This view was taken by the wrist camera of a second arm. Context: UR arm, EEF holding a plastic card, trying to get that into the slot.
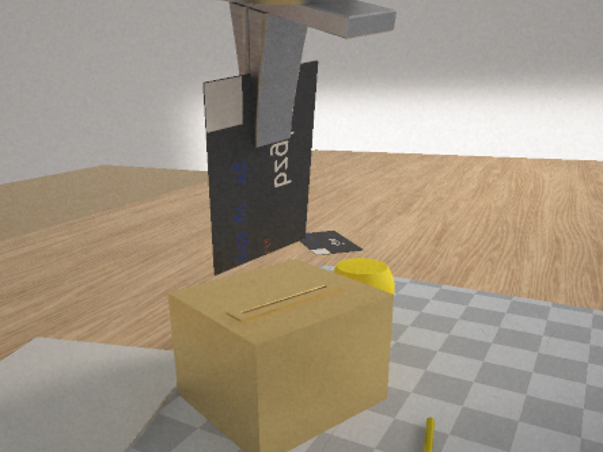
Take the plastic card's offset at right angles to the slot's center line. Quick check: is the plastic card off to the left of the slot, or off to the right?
It's off to the left.
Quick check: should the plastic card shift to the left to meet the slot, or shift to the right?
It should shift to the right.
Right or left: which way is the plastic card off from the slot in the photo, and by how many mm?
Left, 11.9 mm
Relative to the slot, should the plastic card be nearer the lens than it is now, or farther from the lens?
Farther
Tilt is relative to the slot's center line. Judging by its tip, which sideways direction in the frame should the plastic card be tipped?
Right
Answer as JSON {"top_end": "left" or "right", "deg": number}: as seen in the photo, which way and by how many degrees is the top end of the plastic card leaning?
{"top_end": "right", "deg": 3}
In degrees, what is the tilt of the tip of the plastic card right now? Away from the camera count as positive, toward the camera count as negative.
+17°
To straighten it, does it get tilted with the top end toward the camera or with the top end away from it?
Top away
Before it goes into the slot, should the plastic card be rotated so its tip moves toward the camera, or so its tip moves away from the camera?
It should be rotated so its tip moves toward the camera.
